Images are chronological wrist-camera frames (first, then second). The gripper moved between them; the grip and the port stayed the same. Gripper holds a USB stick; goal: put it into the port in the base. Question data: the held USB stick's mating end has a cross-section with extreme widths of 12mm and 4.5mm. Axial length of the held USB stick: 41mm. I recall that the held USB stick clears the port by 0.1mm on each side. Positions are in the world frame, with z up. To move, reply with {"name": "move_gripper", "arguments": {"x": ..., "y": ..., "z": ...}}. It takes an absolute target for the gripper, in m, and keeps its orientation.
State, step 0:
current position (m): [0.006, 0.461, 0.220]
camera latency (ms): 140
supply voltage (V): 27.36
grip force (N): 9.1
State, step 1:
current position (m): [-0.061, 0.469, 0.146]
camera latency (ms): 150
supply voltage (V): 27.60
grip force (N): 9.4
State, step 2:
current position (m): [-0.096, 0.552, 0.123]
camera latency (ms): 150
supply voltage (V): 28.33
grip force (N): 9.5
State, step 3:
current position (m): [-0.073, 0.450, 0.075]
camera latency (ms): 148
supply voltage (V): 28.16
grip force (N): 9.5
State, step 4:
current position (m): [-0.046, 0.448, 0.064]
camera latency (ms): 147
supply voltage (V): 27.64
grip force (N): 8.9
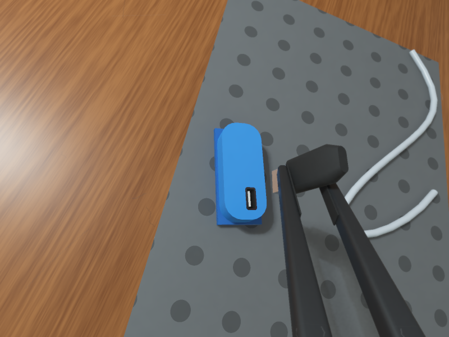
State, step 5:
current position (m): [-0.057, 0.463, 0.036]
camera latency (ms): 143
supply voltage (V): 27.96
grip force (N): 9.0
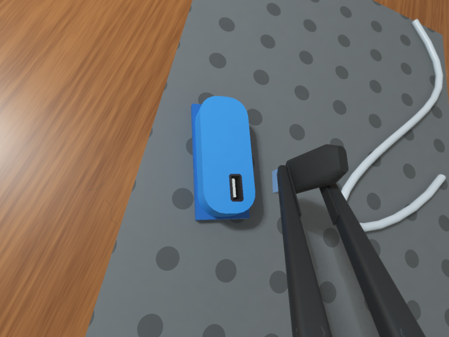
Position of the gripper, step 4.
[-0.046, 0.448, 0.064]
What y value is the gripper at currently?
0.463 m
